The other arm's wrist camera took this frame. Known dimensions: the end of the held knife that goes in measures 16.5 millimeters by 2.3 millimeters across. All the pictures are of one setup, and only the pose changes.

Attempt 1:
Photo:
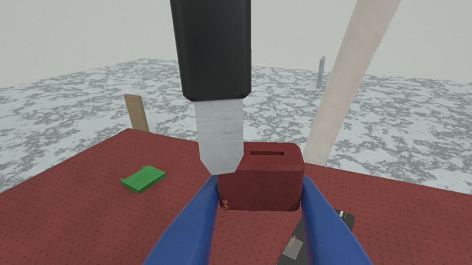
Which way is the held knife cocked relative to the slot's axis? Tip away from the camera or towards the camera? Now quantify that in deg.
3 deg towards

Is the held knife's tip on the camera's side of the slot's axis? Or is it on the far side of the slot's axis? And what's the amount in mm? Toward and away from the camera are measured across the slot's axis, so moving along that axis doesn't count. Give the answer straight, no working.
27.7 mm to the camera's side
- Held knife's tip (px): (223, 172)
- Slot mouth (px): (266, 153)

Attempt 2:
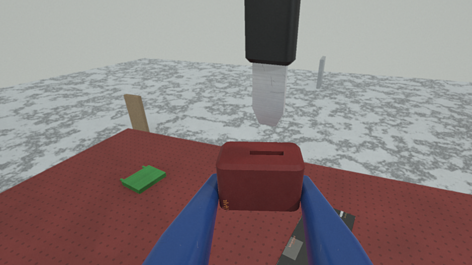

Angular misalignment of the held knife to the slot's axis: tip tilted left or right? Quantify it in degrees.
0 deg

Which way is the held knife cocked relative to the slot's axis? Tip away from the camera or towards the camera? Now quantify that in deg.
0 deg

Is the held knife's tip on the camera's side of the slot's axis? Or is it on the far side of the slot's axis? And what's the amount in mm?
5.0 mm to the far side
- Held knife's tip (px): (267, 124)
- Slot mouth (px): (266, 153)

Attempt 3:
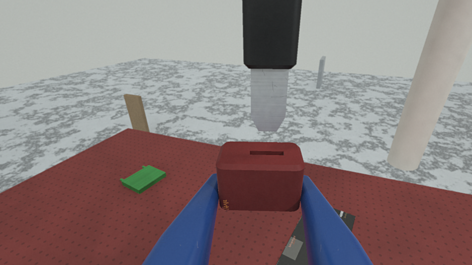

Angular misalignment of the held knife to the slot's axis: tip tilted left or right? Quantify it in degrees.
0 deg

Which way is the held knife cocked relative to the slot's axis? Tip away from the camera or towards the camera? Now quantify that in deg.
0 deg

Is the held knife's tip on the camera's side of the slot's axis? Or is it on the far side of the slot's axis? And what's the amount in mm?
0.0 mm
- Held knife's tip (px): (267, 130)
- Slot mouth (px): (266, 153)

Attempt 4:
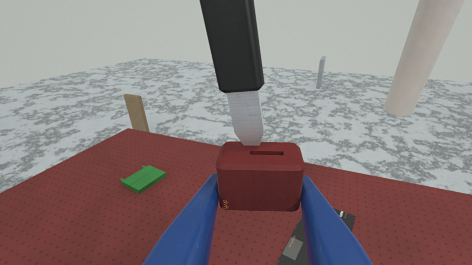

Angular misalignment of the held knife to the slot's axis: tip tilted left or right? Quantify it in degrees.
9 deg right

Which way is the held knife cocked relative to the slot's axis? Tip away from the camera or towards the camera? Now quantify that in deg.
3 deg towards

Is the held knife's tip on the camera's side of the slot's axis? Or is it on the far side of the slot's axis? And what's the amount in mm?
6.5 mm to the far side
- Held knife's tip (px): (251, 145)
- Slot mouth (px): (266, 153)

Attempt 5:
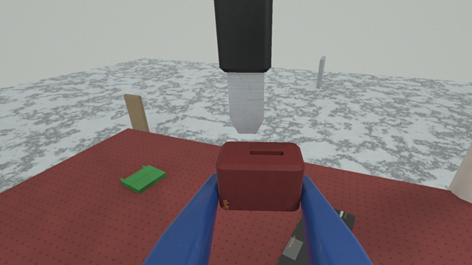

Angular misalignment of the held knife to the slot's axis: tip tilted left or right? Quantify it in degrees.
1 deg right

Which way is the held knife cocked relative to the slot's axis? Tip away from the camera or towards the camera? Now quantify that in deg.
0 deg

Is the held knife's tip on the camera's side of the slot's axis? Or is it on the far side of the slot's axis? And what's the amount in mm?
0.5 mm to the far side
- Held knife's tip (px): (247, 133)
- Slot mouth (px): (266, 153)

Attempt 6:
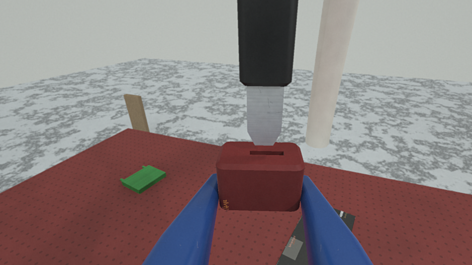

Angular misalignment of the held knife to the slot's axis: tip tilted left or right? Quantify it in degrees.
0 deg

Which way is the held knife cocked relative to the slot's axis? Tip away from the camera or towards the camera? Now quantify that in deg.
0 deg

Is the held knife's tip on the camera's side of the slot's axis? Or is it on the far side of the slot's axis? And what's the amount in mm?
2.4 mm to the camera's side
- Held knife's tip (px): (263, 144)
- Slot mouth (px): (266, 153)

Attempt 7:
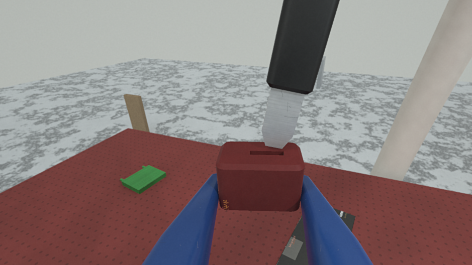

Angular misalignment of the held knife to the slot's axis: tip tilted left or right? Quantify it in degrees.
11 deg left

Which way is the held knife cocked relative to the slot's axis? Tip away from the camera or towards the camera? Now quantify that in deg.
7 deg towards

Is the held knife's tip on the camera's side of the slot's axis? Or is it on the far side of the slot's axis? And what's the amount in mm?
3.1 mm to the far side
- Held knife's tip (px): (273, 146)
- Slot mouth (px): (266, 153)

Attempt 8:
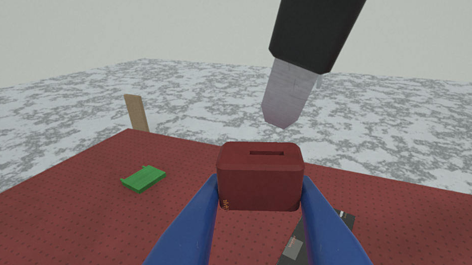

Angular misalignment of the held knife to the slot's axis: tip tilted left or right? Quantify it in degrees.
13 deg left

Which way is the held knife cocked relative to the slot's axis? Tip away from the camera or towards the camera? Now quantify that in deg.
17 deg away

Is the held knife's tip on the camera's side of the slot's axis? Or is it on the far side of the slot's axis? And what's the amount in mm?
9.4 mm to the camera's side
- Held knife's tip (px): (274, 124)
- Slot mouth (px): (266, 153)
